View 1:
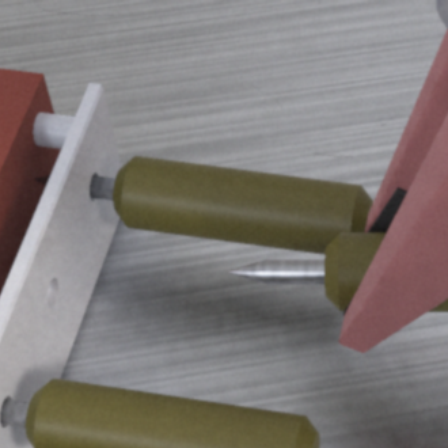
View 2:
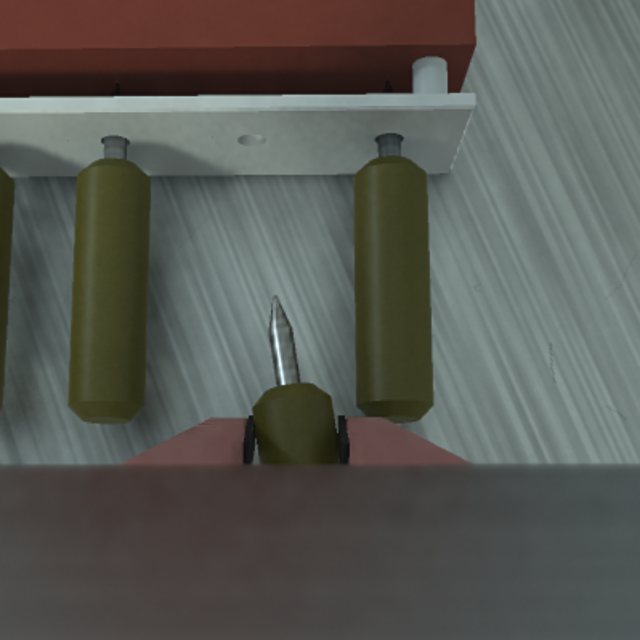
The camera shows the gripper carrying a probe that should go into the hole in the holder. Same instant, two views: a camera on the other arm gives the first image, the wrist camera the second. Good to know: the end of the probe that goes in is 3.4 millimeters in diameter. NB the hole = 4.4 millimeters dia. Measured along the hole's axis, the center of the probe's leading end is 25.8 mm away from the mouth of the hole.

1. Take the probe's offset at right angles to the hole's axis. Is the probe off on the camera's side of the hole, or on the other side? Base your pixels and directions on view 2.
the camera's side
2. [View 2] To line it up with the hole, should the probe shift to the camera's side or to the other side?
the other side
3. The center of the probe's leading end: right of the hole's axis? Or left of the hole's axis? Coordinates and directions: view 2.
Right
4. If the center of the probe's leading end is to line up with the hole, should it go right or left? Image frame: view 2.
Left
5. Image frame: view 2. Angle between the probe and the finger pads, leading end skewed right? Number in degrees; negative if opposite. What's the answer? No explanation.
-9
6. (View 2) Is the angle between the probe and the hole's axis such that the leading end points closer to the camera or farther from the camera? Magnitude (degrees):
Farther, 2 deg
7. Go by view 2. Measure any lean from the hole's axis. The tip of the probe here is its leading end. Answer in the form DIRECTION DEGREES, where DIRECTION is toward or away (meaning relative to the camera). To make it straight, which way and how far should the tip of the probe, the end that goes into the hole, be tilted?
toward 2
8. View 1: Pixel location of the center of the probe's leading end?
(229, 271)
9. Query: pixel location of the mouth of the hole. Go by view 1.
(52, 292)
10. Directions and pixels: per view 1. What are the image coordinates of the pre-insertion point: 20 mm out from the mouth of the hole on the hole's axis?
(187, 312)
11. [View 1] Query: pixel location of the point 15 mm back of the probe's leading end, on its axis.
(337, 272)
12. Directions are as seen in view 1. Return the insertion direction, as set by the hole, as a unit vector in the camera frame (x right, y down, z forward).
[-0.98, -0.14, 0.10]
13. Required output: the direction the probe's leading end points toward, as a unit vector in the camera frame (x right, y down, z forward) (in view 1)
[-1.00, -0.01, 0.04]
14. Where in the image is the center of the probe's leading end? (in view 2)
(275, 295)
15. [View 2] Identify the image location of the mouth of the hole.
(251, 140)
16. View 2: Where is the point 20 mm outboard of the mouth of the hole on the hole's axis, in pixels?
(251, 268)
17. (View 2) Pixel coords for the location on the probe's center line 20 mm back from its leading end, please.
(296, 435)
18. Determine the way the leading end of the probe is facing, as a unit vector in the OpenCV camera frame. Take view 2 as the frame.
[-0.15, -0.97, 0.21]
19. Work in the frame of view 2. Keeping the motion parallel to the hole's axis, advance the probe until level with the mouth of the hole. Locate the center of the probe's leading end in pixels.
(275, 123)
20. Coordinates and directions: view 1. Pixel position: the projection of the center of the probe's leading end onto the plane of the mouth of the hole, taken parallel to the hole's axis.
(52, 247)
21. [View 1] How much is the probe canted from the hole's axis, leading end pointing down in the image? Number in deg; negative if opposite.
+8
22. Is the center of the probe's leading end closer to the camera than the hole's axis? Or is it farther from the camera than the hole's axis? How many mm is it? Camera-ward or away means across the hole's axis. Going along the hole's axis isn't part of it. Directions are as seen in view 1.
Closer, 2.5 mm
